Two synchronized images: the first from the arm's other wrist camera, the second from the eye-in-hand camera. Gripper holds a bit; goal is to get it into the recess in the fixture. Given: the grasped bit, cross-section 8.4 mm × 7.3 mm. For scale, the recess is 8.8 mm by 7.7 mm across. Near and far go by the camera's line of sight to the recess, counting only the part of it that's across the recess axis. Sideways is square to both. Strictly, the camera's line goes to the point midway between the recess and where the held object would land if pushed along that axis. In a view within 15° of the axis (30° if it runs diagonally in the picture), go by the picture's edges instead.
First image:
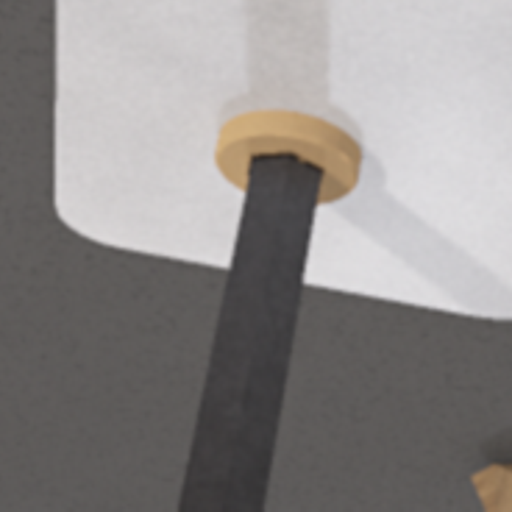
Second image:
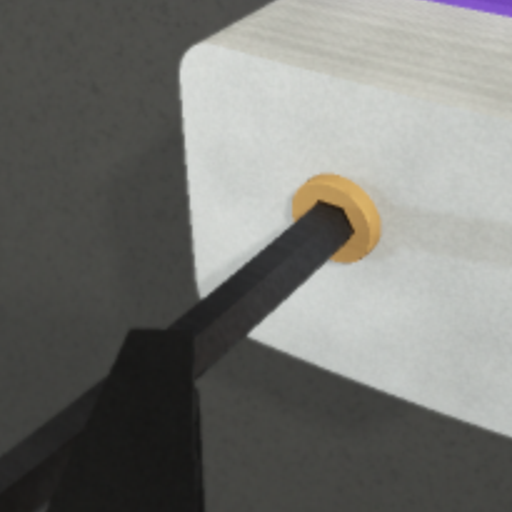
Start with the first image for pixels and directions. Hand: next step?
It's lined up and straight, so guide it straight in.
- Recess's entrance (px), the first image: (285, 172)
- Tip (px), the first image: (285, 172)
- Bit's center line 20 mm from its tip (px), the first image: (248, 364)
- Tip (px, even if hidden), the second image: (330, 224)
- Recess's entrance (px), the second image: (330, 223)
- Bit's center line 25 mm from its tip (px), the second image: (234, 309)
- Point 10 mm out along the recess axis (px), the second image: (294, 255)
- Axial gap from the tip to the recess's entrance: 0.2 mm
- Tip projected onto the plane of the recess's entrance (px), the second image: (331, 224)
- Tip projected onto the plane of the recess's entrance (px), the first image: (285, 171)
